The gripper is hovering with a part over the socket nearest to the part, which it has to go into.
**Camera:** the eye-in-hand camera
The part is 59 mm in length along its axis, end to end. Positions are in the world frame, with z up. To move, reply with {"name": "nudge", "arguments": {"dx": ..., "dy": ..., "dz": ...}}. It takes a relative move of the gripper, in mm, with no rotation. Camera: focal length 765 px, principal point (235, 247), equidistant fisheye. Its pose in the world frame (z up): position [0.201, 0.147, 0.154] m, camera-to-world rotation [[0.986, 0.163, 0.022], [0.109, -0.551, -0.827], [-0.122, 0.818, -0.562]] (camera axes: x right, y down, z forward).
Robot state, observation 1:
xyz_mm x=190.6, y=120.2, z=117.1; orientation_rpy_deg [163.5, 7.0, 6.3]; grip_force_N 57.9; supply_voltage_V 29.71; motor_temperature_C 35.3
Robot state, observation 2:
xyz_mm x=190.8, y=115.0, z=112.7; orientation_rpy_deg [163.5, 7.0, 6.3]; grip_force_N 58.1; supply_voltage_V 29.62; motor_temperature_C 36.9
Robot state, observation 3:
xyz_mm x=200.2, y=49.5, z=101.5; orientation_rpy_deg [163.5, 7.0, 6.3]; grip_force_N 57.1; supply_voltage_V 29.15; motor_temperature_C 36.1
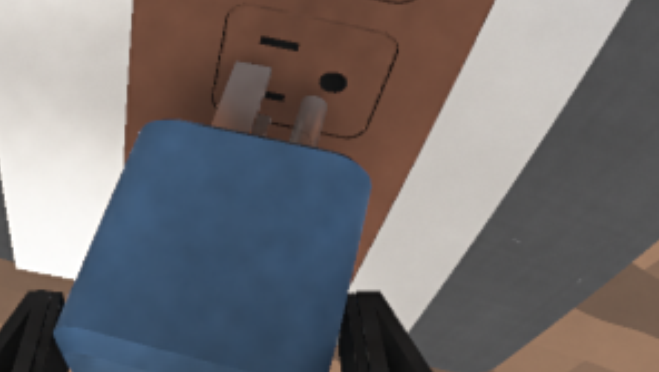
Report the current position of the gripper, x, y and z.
x=200.2, y=49.5, z=101.5
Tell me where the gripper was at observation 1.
x=190.6, y=120.2, z=117.1
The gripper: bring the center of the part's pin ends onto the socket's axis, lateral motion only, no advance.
{"name": "nudge", "arguments": {"dx": 2.7, "dy": 2.7, "dz": 0.0}}
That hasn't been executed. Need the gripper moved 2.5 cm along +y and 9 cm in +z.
{"name": "nudge", "arguments": {"dx": 0.0, "dy": 25.0, "dz": 90.0}}
